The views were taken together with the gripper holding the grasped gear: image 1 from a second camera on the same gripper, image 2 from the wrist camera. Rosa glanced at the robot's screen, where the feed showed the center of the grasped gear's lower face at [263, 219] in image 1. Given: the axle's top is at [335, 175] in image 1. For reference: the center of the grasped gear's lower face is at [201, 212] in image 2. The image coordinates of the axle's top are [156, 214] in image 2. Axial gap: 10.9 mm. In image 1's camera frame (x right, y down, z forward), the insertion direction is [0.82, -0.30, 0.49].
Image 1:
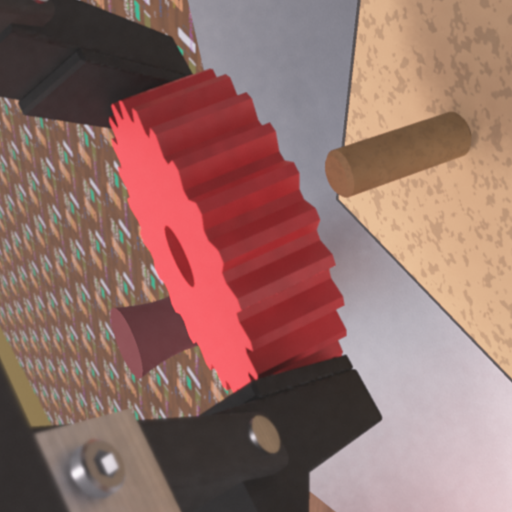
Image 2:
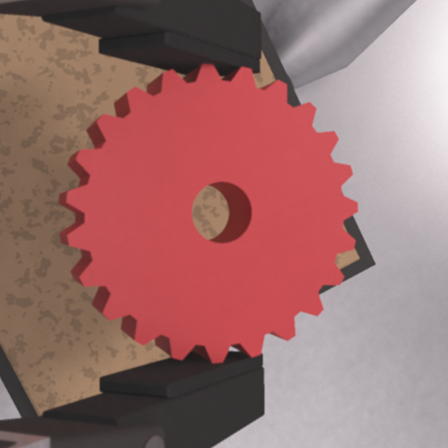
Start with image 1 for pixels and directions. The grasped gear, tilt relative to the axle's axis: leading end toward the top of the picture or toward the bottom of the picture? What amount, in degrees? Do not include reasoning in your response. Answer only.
Up, 4 degrees

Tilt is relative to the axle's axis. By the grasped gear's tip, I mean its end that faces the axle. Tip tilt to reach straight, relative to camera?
7° away from the camera.

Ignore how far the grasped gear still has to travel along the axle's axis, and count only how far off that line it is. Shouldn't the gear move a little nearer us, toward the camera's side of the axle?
Yes
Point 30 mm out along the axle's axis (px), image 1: [153, 237]
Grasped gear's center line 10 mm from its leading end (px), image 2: [215, 212]
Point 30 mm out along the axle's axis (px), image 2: [167, 219]
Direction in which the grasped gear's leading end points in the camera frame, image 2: [-0.40, 0.03, 0.92]
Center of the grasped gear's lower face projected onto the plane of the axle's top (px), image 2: [195, 211]
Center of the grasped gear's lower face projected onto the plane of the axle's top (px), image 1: [322, 198]
